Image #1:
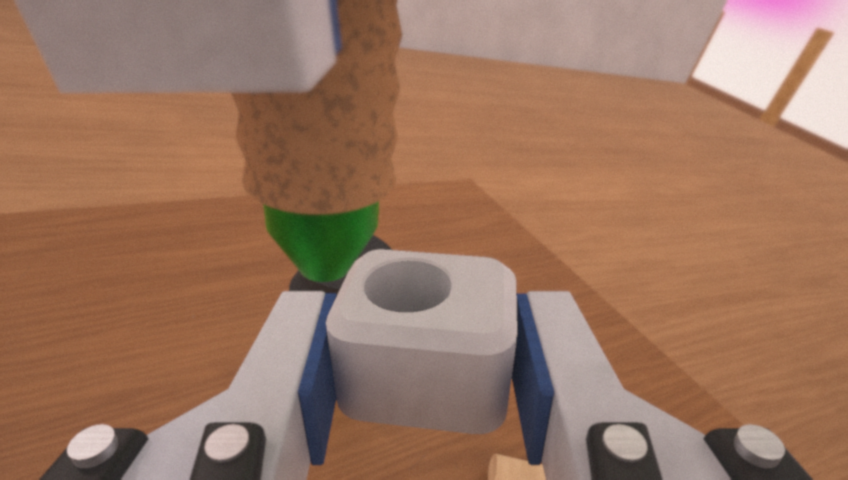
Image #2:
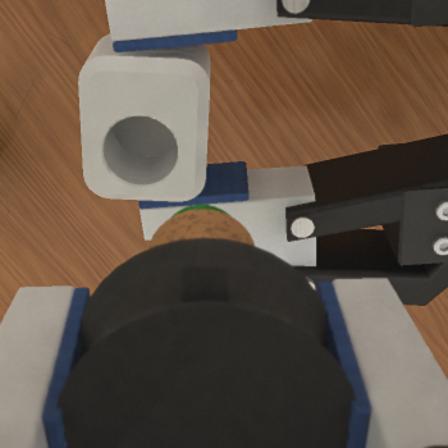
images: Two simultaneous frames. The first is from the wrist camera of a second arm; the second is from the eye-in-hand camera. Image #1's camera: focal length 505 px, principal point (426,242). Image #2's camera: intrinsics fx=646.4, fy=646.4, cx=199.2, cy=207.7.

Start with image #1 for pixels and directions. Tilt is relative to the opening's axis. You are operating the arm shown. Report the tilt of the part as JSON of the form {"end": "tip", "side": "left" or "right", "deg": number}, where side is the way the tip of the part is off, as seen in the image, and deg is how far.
{"end": "tip", "side": "left", "deg": 4}
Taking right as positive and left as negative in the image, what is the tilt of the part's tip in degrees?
-4°
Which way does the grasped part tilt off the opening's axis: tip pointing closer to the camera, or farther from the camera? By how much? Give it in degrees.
3 deg farther
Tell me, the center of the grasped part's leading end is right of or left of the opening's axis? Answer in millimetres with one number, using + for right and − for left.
-11.7
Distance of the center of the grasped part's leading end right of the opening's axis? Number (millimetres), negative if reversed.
-11.7
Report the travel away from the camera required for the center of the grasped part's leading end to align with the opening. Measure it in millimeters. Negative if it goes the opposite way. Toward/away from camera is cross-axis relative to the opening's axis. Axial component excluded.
+9.0
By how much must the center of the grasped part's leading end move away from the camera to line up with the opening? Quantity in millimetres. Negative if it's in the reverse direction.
+9.0
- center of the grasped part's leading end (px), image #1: (325,266)
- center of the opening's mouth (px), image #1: (407,282)
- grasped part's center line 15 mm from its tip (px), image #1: (320,162)
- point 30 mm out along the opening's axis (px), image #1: (403,95)
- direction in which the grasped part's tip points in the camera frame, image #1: [-0.07, 0.83, 0.55]
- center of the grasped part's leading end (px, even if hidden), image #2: (200,223)
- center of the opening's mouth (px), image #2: (140,152)
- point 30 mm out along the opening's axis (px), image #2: (120,234)
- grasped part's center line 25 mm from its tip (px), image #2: (203,298)
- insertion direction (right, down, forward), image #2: [0.02, -0.48, 0.88]
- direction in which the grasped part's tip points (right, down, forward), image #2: [-0.01, -0.41, 0.91]
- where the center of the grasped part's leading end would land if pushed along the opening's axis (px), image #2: (201,196)
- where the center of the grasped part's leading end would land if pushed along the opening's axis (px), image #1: (332,326)
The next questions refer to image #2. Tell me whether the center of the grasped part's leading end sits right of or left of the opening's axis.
right
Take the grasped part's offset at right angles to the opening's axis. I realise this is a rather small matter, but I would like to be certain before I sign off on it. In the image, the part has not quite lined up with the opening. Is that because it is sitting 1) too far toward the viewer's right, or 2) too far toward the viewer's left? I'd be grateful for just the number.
1
